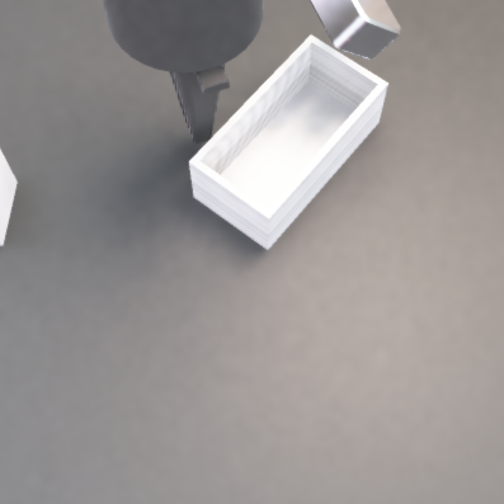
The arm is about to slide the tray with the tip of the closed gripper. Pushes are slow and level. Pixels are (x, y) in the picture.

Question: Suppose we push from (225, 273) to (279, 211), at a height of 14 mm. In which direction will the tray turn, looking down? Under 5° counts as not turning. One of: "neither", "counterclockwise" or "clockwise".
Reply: counterclockwise
